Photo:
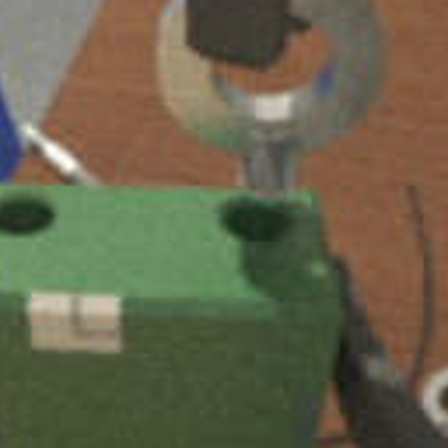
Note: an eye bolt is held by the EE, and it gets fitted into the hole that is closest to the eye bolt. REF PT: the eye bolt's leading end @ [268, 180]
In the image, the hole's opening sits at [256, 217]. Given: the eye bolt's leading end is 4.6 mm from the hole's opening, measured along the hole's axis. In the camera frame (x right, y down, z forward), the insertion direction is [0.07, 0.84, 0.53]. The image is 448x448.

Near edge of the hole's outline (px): [254, 237]
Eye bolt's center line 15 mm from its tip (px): [270, 104]
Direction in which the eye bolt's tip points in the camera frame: [0.14, 0.77, 0.63]
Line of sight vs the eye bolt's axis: 49.6°
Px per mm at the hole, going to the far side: 3.6
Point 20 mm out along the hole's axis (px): [263, 107]
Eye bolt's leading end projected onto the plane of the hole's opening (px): [266, 203]
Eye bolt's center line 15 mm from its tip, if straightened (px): [274, 98]
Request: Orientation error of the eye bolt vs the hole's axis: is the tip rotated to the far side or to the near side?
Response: Far side
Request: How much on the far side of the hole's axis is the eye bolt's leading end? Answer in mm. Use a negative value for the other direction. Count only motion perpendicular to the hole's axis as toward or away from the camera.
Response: +4.1
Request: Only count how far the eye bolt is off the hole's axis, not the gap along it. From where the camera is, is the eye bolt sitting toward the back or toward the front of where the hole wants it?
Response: back
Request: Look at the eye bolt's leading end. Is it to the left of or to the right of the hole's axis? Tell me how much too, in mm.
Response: 1.6 mm right
